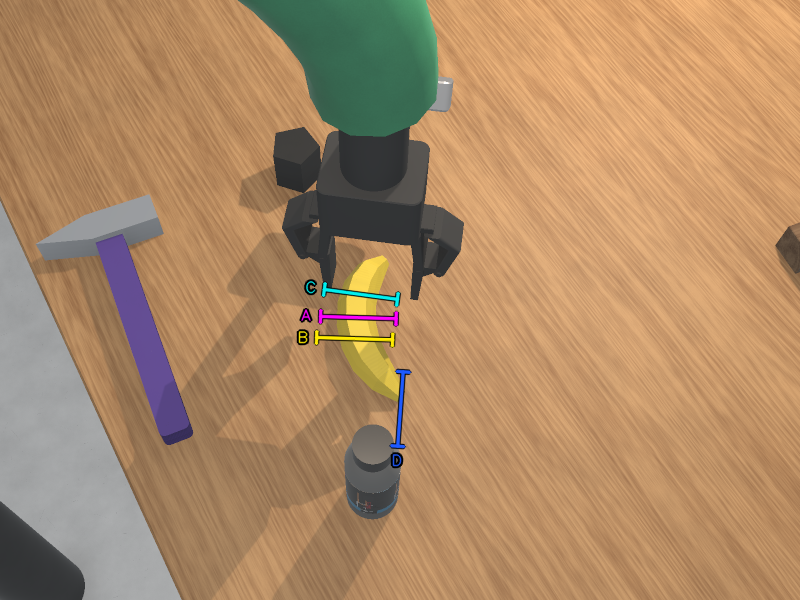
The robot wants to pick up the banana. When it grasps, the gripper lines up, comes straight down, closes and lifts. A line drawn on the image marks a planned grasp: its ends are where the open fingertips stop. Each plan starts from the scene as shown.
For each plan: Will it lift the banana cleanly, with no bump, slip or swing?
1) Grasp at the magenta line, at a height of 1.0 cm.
Yes
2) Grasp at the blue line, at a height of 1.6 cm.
No
